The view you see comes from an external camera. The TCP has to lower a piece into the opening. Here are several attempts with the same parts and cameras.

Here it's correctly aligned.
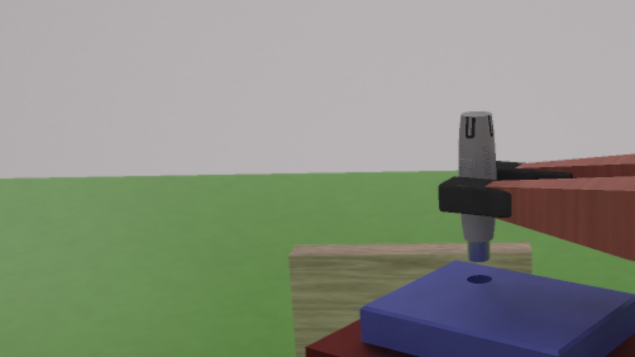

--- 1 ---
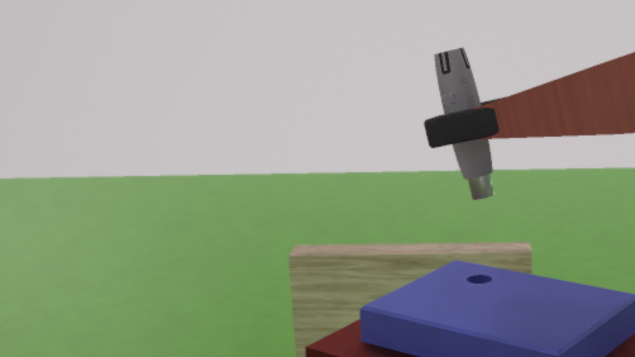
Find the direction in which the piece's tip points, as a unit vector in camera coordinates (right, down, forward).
[0.23, 0.96, 0.14]

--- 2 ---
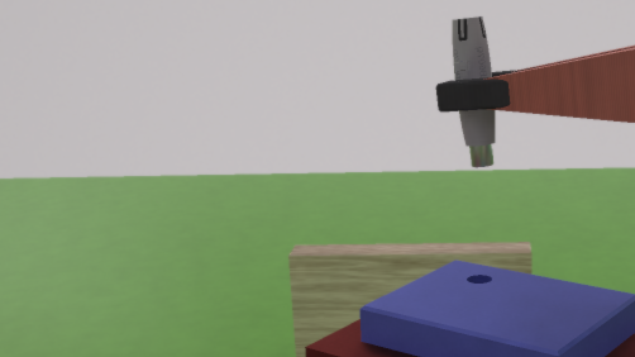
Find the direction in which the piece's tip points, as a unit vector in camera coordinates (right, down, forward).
[0.11, 0.98, 0.19]

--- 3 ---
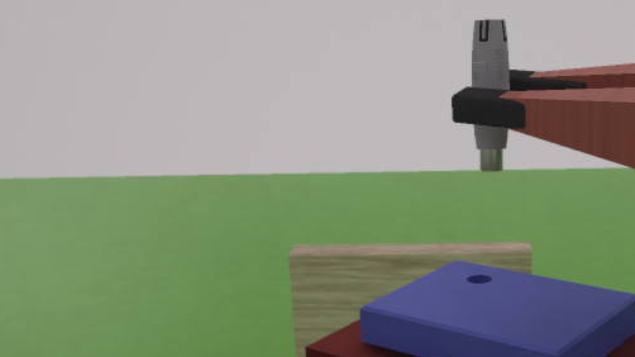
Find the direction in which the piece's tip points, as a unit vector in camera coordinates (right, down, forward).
[0.02, 0.99, 0.15]

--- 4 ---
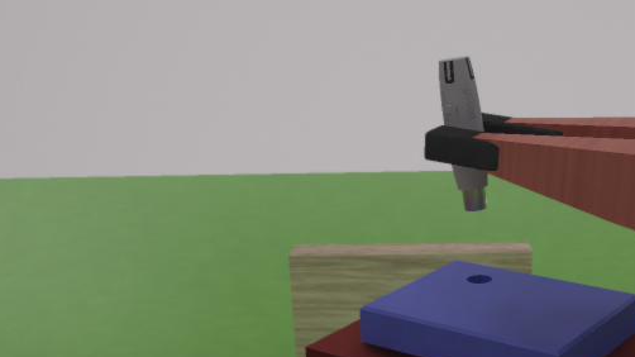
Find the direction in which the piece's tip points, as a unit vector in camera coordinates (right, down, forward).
[0.15, 0.97, 0.21]

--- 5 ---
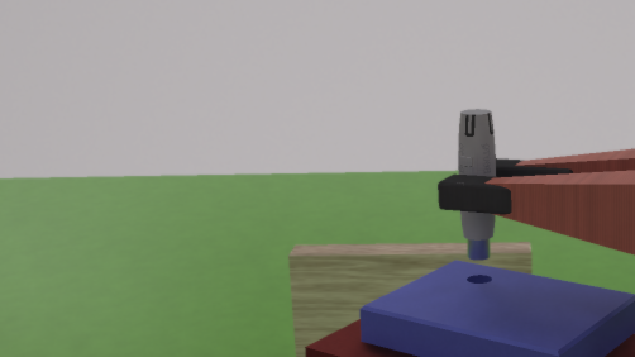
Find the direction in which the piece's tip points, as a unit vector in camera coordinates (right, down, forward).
[0.03, 0.96, 0.27]

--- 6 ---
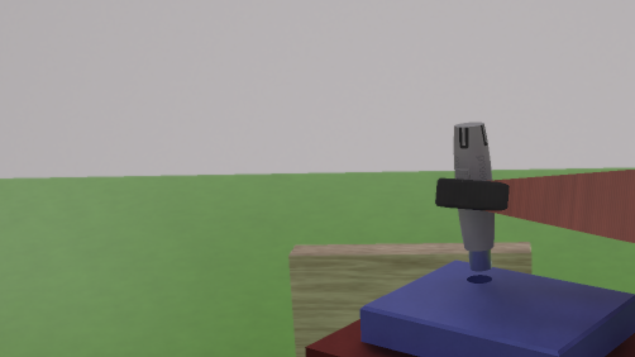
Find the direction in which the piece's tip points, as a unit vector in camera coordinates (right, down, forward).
[0.09, 0.97, 0.23]
